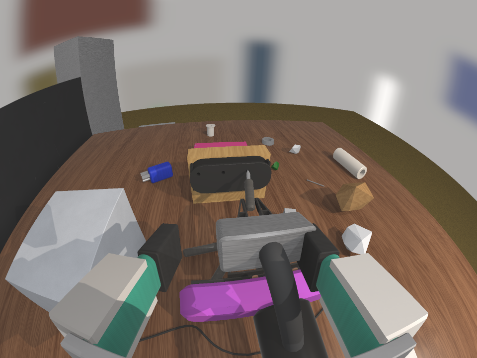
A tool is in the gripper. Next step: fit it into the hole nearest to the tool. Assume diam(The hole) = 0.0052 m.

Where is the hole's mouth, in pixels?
[247, 171]
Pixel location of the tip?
[247, 170]
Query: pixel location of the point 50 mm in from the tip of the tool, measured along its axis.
[249, 197]
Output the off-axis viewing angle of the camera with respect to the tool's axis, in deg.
39°
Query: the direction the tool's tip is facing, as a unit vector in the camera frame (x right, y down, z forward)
[-0.01, -0.67, 0.75]
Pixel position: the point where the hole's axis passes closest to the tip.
[247, 171]
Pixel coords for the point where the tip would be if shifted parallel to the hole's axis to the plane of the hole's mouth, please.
[247, 169]
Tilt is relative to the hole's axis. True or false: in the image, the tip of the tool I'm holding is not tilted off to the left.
True
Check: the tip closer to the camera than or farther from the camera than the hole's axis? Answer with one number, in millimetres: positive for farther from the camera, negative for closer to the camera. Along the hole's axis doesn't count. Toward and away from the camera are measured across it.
-2.3
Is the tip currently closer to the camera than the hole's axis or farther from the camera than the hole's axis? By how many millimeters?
closer, 2.3 mm
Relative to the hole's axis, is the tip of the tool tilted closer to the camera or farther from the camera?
closer
